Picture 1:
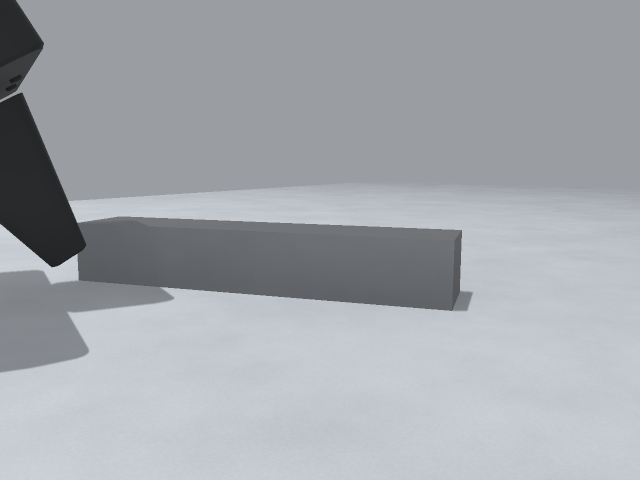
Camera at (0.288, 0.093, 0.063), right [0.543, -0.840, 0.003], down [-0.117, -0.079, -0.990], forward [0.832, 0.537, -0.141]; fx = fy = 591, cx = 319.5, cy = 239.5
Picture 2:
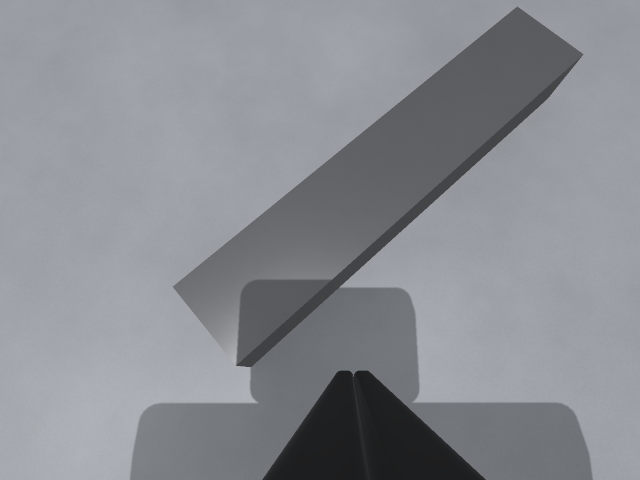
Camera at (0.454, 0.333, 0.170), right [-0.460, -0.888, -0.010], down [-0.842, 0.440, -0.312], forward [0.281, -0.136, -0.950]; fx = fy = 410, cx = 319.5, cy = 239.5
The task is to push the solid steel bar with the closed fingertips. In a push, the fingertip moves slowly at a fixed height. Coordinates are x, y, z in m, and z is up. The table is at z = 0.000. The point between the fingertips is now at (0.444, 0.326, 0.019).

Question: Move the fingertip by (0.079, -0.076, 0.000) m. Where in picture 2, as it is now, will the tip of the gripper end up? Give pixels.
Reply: (419, 127)

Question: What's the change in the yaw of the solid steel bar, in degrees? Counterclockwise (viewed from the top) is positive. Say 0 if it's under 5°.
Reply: 0
